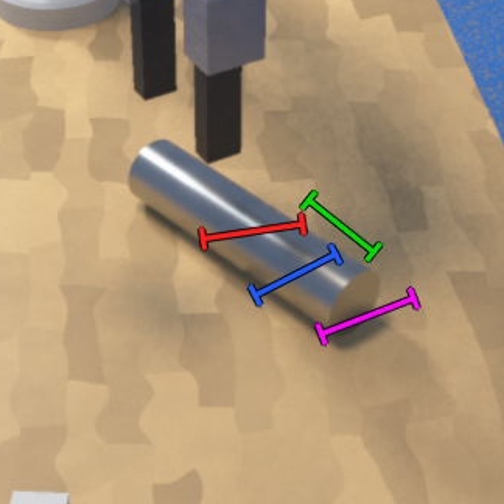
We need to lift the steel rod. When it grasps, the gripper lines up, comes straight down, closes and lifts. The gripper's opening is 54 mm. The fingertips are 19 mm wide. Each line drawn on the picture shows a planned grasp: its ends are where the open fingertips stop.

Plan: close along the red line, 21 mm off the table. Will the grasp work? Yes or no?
No
